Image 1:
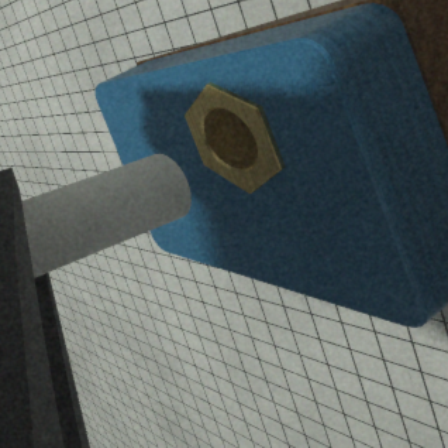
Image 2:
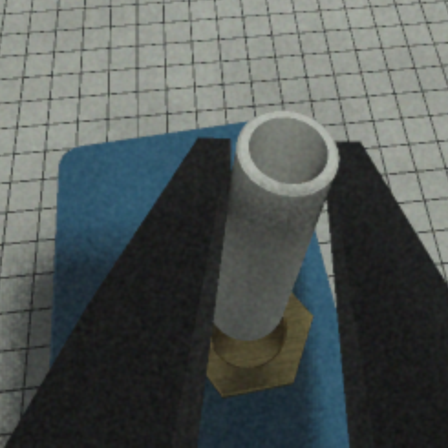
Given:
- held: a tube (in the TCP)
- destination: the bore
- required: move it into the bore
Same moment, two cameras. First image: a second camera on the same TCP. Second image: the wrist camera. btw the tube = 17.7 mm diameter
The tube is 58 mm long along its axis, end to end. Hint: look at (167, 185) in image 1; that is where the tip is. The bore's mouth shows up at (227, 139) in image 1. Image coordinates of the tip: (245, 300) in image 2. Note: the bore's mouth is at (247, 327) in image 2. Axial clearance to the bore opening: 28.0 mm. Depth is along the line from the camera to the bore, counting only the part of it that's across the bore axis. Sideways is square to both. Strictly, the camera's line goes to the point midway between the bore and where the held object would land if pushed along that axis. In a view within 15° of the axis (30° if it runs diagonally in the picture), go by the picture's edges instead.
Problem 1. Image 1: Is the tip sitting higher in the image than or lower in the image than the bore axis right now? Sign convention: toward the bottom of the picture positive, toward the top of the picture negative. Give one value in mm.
2.8
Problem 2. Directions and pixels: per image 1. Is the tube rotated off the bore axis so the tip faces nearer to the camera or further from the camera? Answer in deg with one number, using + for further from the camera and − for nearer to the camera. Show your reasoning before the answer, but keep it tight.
If it were straight, the tube would be seen about 60° from end-on
It's seen about 56° from end-on
Its tail end leans 60 - 56 = 4° nearer to the camera, so its tip points further from the camera
Answer: 4
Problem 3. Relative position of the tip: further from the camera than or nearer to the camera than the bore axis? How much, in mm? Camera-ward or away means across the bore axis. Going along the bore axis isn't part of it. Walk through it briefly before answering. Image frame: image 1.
Image 1: tip at (167, 185), bore at (227, 139)
Image 2: tip at (245, 300), bore at (247, 327)
Let g be the gap along the axis, d the offset away from image 1's camera, and s the offset downward in image 1
s ≈ 2.8 mm
In image 1 it looks 19.1 mm out along the axis: 0.79 g + 0.61 d - 0.01 s = 19.1
In image 2 it looks 5.5 mm out along the axis: 0.39 g + 0.82 d - 0.42 s = 5.5
Solving: g = 28.3 mm, d = -5.3 mm
Answer: 5.3 mm nearer
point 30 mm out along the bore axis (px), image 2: (245, 272)
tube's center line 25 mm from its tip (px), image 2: (261, 245)
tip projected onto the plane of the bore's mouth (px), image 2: (248, 350)
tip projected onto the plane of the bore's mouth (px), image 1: (243, 142)
